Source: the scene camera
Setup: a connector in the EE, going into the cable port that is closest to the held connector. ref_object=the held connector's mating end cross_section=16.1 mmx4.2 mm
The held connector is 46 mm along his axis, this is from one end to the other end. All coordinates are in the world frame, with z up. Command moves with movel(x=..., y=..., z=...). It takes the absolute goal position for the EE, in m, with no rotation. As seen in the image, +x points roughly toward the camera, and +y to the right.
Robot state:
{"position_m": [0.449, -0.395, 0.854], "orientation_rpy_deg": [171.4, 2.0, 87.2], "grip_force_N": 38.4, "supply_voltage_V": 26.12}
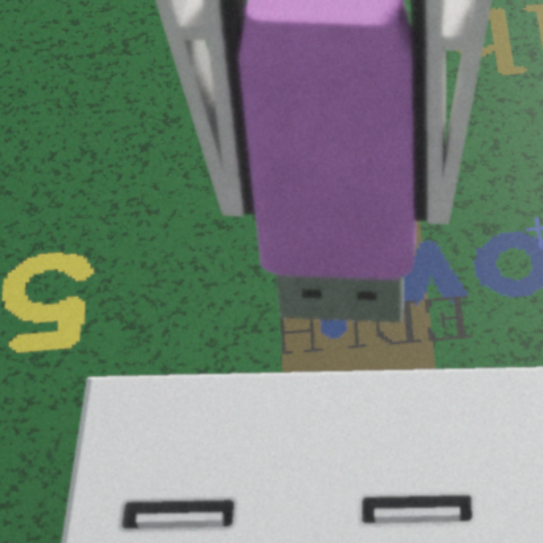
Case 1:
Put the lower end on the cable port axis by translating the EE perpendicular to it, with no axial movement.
movel(x=0.454, y=-0.387, z=0.854)
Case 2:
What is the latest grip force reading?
38.4 N
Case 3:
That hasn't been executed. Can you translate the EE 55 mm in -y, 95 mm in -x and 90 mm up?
movel(x=0.354, y=-0.450, z=0.944)
